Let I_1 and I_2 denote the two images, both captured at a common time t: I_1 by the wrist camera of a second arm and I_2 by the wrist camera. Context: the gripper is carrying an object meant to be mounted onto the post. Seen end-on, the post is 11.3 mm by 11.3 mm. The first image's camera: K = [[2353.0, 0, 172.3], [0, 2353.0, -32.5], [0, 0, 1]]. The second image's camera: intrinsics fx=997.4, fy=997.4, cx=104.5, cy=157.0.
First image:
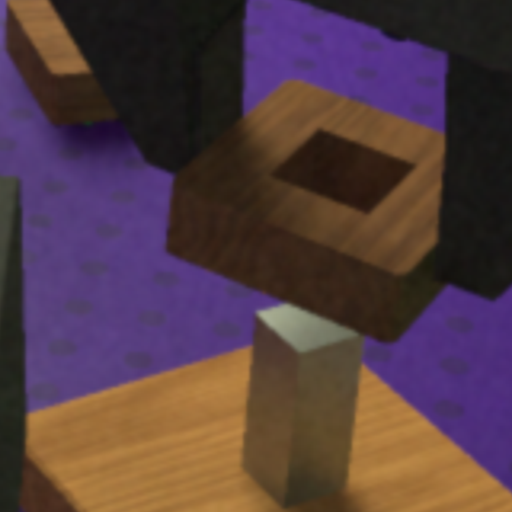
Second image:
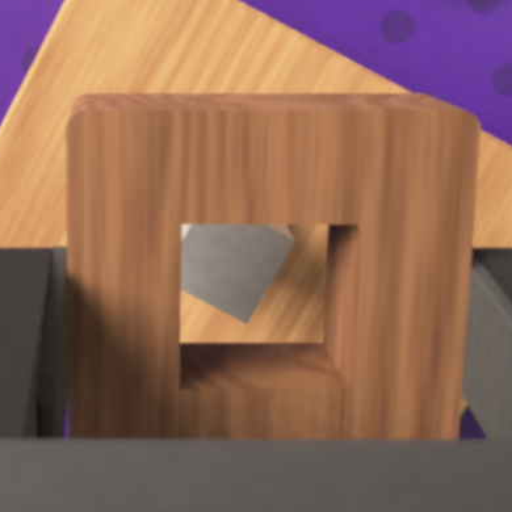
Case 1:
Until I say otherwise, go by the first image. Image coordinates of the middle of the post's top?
(310, 322)
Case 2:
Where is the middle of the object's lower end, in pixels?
(333, 239)
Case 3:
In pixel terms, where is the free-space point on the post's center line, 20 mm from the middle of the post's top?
(322, 202)
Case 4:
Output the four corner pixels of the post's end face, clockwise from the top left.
(255, 313), (319, 294), (365, 332), (300, 353)
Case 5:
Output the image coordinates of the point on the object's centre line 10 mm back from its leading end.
(342, 180)
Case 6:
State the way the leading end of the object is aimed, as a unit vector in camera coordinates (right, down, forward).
[-0.09, 0.88, 0.47]
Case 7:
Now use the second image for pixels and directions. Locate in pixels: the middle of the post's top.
(227, 260)
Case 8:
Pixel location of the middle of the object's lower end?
(249, 269)
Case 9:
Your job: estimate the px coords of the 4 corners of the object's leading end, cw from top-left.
(70, 92), (438, 92), (416, 434), (72, 434)
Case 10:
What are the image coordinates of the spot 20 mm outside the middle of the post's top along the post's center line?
(243, 313)
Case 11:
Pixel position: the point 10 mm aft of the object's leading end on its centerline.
(264, 302)
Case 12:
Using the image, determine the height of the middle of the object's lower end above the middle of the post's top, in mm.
13.2 mm
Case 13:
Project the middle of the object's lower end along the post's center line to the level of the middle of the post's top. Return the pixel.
(238, 239)
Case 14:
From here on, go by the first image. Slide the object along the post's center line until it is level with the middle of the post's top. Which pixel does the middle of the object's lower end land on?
(325, 317)
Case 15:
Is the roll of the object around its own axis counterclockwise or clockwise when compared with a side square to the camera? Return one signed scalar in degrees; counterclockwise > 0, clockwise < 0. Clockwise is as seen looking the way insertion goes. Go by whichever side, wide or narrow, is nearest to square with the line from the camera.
-22
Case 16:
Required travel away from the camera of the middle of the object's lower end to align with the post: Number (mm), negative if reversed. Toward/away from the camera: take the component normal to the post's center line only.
-1.8
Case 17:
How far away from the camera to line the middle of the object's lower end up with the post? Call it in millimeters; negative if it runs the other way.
-1.8
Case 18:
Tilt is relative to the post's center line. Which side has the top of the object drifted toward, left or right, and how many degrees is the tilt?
Right, 2°
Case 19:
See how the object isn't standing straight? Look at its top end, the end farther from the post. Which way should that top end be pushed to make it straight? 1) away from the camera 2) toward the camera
1
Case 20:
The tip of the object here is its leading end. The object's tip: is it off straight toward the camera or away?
Away, by 3°.
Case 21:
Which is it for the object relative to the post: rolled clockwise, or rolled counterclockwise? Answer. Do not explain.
Counterclockwise
